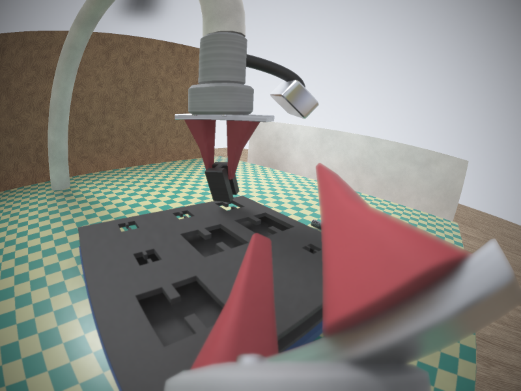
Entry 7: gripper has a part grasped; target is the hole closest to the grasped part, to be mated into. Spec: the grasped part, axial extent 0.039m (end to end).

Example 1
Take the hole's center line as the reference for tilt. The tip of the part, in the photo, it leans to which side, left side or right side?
right

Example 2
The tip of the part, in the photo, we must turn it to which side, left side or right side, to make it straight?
left

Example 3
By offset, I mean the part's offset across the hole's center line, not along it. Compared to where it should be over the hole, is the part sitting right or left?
left

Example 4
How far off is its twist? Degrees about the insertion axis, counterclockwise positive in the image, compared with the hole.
+26

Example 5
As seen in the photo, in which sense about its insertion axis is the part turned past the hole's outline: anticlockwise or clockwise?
anticlockwise

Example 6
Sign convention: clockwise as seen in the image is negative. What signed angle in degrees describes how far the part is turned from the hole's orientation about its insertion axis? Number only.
26

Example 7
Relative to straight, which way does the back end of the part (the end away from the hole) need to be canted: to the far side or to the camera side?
Far side

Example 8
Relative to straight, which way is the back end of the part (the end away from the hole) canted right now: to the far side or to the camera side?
Camera side

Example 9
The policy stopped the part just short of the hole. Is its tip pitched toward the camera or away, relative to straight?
Its tip is pitched away from the camera.
